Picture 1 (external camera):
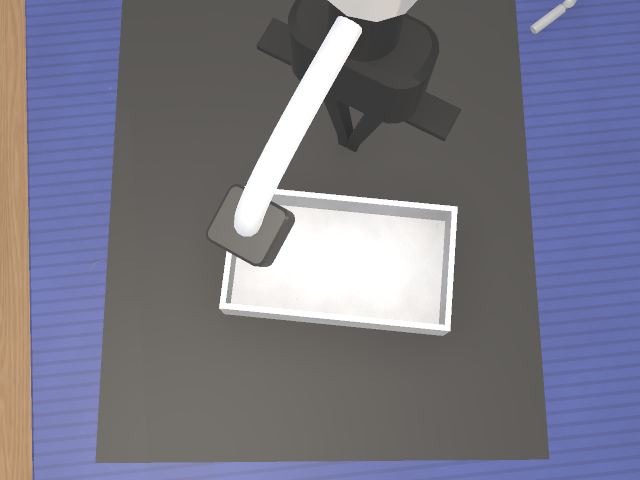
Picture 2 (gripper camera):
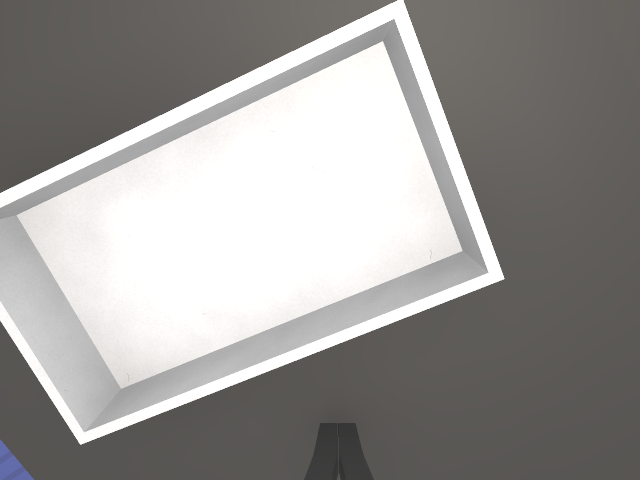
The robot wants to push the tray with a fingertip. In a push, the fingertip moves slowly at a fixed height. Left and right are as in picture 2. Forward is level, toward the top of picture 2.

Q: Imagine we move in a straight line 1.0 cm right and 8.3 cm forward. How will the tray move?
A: It slides, and turns counterclockwise by about 20° (seen from above).

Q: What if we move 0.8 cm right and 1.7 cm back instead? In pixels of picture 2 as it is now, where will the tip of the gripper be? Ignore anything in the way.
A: (355, 466)

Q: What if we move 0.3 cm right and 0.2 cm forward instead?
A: (344, 428)
